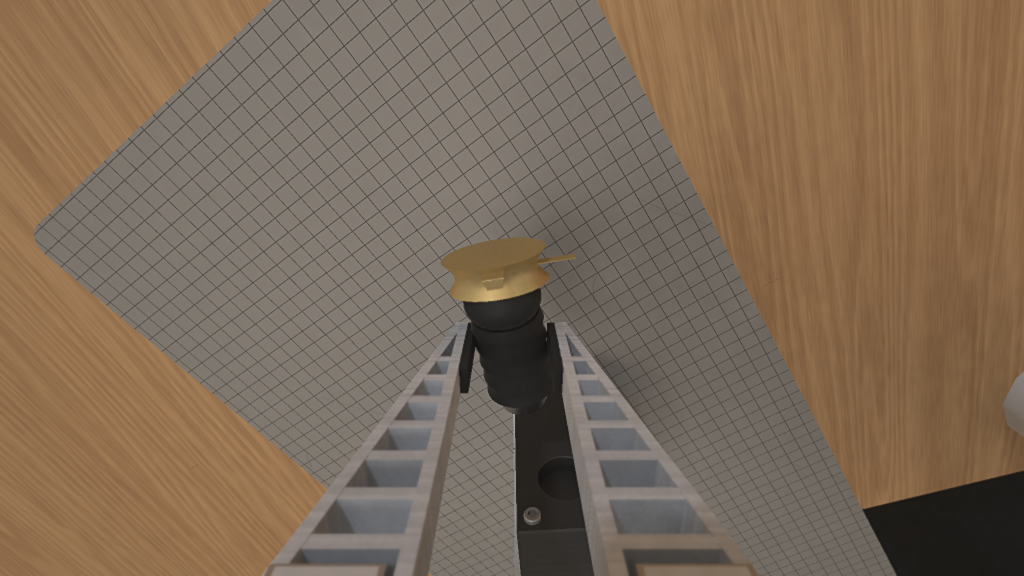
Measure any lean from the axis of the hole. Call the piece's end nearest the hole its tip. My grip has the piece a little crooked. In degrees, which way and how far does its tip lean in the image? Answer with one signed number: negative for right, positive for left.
-5°
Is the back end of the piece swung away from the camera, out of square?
No
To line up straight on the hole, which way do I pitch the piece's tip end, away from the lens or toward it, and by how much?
Toward the lens, 6°
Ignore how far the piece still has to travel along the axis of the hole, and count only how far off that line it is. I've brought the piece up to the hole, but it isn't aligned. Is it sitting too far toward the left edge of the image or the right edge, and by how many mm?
The left edge, 13 mm
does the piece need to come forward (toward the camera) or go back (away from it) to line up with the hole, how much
forward, 8 mm
